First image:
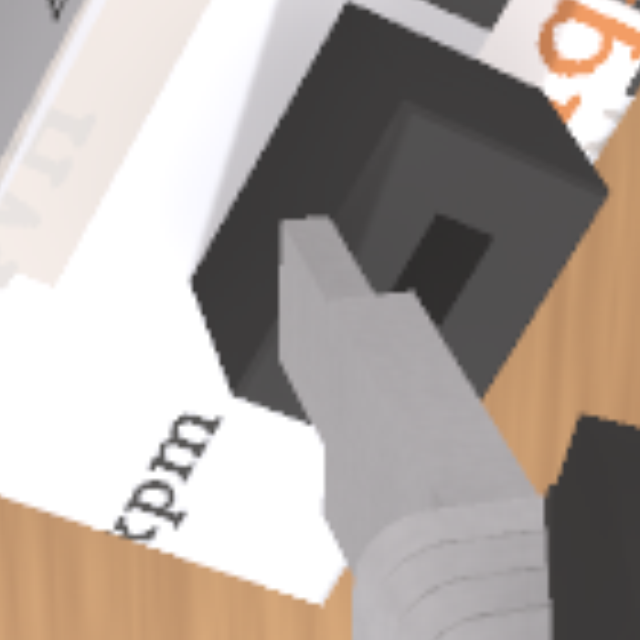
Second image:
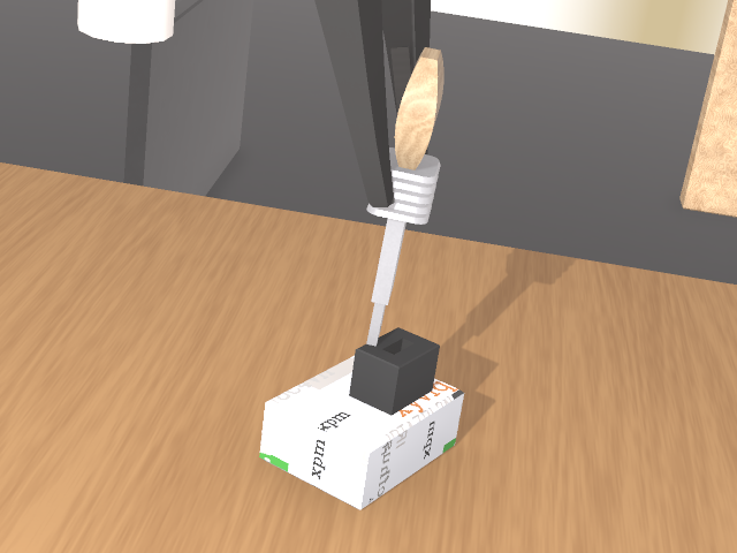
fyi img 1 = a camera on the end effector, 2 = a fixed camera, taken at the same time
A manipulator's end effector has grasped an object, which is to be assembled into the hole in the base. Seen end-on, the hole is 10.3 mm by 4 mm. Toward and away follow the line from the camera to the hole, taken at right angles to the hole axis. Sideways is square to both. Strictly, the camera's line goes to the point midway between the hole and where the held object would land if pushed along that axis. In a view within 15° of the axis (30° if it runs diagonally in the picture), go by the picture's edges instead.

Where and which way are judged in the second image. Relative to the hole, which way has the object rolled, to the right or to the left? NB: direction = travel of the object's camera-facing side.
right

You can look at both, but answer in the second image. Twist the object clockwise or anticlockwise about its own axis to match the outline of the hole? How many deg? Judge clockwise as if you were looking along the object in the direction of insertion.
clockwise, 27.8°

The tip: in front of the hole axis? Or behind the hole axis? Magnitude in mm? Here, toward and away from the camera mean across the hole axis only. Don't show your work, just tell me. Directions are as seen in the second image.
behind, 1.9 mm

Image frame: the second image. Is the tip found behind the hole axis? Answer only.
yes

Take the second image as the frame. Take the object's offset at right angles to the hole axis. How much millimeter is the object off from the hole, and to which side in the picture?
7.2 mm to the left

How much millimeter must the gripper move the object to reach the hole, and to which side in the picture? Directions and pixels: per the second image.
7.2 mm to the right

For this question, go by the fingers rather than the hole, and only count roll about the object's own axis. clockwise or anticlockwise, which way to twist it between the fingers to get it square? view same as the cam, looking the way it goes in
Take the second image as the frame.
clockwise

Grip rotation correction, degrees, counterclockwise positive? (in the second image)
-12.9°

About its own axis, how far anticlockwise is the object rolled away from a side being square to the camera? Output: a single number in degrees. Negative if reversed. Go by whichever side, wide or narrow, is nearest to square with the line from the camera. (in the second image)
-2.3

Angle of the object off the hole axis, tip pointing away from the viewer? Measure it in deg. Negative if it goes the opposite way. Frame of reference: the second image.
0.0

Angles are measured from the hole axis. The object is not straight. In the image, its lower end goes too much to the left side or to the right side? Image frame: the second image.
left

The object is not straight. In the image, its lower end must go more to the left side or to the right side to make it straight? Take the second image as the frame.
right
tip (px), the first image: (301, 285)
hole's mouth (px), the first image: (422, 297)
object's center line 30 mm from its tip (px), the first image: (456, 567)
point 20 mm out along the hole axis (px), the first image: (513, 475)
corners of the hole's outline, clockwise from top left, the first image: (437, 212), (494, 237), (408, 379), (351, 356)
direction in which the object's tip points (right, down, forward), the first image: [-0.30, -0.52, 0.80]
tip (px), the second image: (373, 338)
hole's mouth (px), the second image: (398, 346)
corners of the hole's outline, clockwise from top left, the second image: (382, 349), (402, 338), (414, 343), (394, 354)
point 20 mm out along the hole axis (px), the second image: (408, 280)
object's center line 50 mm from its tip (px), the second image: (407, 170)
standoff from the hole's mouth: 0.2 mm
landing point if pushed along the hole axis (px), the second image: (373, 339)
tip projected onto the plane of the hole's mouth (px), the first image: (300, 283)
